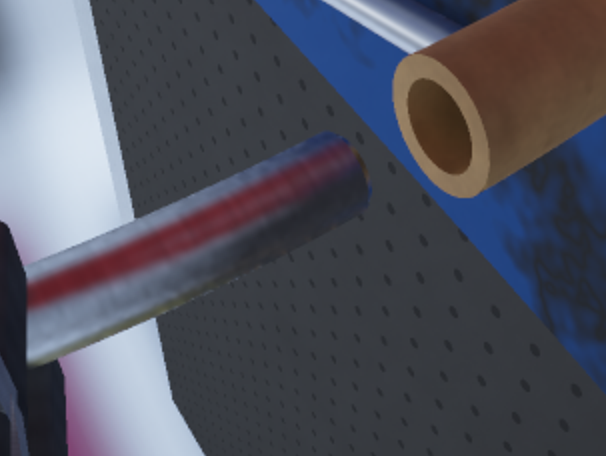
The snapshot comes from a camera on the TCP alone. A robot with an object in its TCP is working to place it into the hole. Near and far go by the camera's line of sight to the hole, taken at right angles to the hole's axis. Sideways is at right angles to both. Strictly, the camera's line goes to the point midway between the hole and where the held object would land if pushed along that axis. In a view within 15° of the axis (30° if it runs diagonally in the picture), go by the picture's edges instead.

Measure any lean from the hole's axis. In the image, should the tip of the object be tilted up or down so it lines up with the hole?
down

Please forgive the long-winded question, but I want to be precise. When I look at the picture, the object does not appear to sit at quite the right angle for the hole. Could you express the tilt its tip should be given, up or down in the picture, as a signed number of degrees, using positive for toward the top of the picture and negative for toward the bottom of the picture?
-2°

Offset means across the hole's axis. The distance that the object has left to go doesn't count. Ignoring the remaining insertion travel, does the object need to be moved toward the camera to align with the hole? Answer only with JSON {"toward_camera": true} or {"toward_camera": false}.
{"toward_camera": true}

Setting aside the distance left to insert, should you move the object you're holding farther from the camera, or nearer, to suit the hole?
Nearer

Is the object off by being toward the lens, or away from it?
Away from the lens, 2.1 mm.
